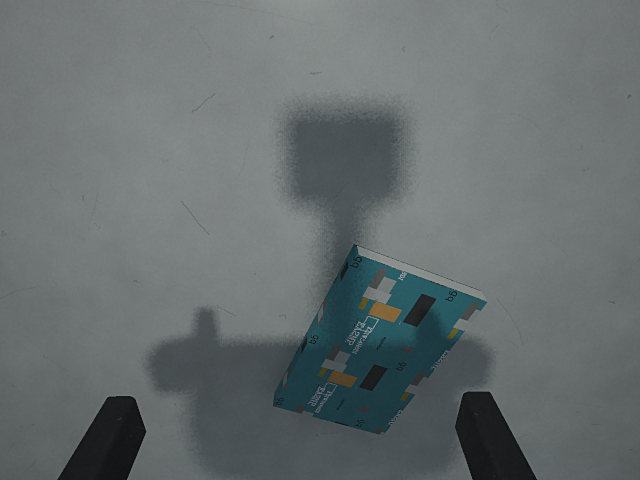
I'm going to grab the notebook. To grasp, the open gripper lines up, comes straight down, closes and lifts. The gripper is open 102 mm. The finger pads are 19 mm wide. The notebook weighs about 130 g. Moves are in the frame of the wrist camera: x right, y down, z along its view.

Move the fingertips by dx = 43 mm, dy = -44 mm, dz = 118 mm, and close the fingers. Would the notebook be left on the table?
Yes

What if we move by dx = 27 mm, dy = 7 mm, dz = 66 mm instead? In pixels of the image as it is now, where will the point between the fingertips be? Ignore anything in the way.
(363, 369)

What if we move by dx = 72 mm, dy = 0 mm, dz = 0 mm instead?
(522, 413)
